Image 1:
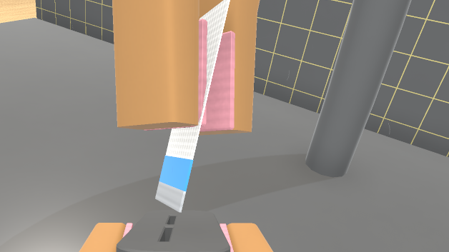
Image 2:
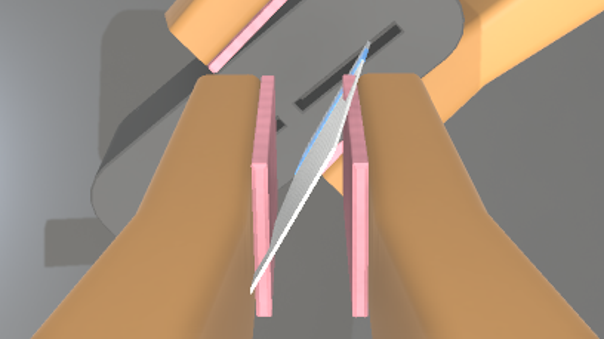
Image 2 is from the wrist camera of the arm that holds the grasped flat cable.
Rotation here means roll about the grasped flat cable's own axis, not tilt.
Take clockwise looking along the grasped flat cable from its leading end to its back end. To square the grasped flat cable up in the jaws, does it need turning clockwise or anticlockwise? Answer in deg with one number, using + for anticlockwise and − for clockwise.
-30

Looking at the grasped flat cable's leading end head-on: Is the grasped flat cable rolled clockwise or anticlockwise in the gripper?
anticlockwise
